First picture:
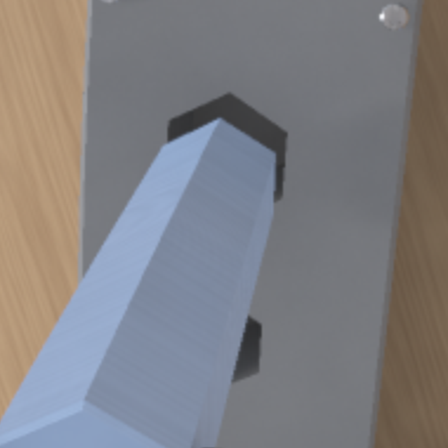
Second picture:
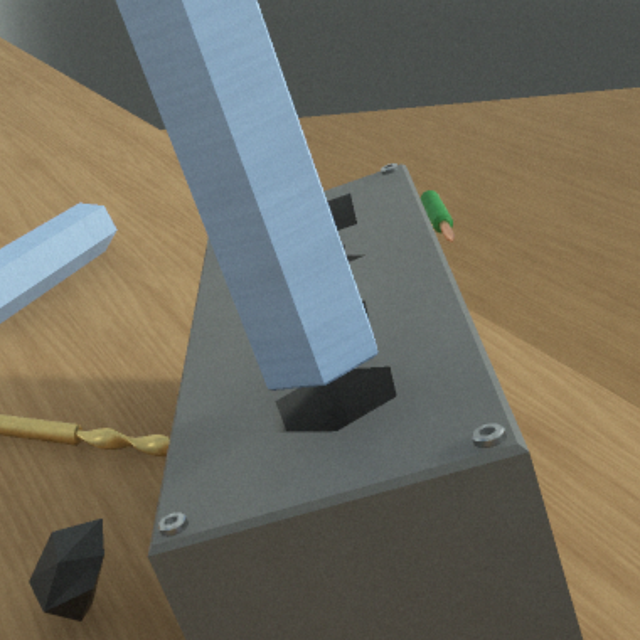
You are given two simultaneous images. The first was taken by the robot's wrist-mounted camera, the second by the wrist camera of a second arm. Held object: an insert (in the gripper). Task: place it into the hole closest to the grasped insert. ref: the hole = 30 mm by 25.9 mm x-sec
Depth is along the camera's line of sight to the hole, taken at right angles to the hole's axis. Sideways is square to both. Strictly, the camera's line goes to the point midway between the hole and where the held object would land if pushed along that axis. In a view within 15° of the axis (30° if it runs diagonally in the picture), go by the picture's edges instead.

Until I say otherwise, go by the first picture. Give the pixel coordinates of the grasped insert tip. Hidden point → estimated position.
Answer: (218, 179)

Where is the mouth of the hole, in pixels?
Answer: (225, 160)

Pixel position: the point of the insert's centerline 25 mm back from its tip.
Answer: (201, 221)

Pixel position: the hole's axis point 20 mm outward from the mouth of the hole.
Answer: (211, 186)

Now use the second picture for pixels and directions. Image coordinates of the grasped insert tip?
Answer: (322, 362)

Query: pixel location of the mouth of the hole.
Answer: (333, 398)

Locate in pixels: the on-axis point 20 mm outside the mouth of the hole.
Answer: (303, 316)

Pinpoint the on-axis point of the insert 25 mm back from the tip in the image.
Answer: (282, 255)

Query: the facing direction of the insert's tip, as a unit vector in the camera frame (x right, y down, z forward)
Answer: [0.38, 0.86, 0.33]

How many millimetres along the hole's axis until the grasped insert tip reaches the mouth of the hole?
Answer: 7.9 mm

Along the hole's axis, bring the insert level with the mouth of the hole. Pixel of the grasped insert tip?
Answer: (333, 394)

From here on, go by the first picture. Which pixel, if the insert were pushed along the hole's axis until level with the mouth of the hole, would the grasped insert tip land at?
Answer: (224, 169)

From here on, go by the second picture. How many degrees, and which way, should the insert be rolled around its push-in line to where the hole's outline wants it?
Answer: 2° clockwise.

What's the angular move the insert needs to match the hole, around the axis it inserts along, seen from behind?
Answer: 2 degrees clockwise

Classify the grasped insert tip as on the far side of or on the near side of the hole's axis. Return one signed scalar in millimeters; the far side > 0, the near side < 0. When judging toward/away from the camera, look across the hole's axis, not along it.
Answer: +2.1

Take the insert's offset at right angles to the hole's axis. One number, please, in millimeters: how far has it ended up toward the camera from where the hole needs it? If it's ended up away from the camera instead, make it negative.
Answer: -2.1 mm

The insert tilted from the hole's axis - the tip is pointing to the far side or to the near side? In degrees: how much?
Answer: 3 deg to the near side

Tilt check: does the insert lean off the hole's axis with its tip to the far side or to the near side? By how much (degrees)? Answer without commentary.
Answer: 3 deg to the near side
